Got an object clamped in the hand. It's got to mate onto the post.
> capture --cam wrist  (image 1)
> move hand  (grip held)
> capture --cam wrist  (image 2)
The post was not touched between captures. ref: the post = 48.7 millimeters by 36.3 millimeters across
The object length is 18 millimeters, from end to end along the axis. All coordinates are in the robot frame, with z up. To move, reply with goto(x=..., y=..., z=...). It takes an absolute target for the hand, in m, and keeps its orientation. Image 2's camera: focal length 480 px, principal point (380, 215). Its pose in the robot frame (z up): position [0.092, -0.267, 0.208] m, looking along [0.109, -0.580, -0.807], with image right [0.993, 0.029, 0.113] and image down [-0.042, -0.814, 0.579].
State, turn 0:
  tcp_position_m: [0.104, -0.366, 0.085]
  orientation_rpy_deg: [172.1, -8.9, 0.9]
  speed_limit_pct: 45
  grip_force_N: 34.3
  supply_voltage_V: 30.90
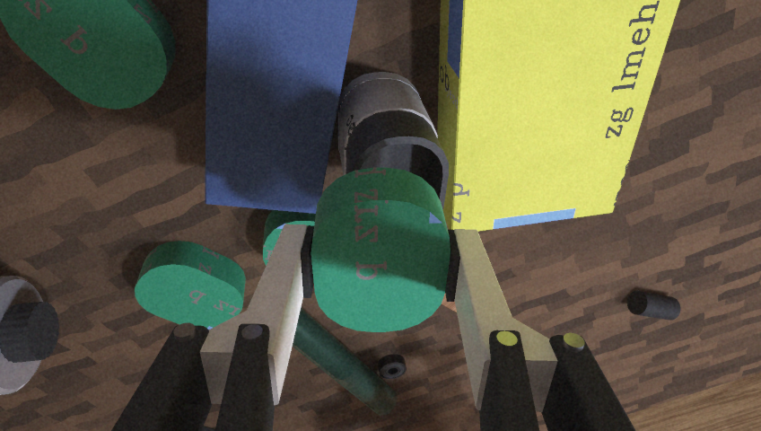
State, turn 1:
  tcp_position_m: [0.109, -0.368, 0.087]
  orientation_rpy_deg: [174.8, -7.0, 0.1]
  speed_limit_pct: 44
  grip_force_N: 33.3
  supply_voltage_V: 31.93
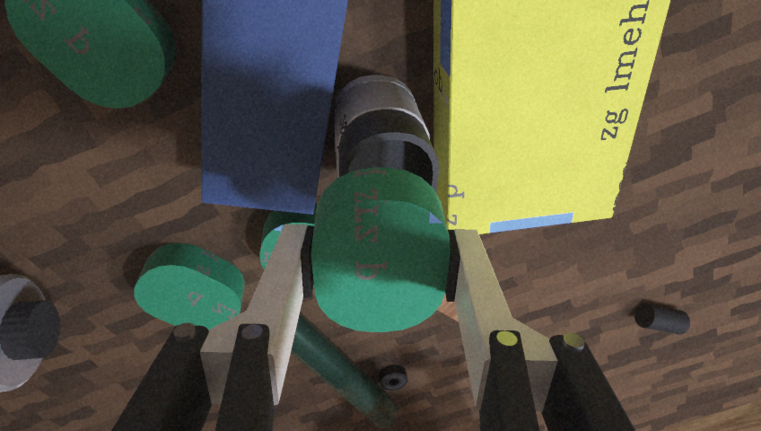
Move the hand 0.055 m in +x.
goto(x=0.164, y=-0.368, z=0.087)
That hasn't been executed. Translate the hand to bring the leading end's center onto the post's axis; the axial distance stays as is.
goto(x=0.116, y=-0.366, z=0.087)
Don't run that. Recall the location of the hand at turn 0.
[0.104, -0.366, 0.085]
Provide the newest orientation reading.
[174.8, -7.0, 0.1]
